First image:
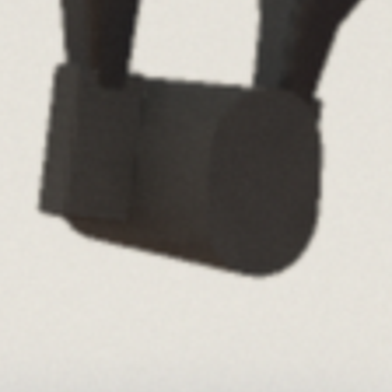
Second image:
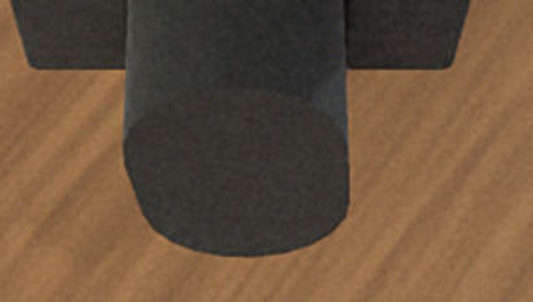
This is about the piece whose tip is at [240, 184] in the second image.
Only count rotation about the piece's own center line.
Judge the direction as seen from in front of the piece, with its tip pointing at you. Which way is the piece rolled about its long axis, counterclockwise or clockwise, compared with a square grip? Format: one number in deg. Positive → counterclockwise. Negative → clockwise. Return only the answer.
6.3
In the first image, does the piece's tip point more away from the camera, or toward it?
Toward
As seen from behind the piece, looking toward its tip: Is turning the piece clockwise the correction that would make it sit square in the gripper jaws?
No
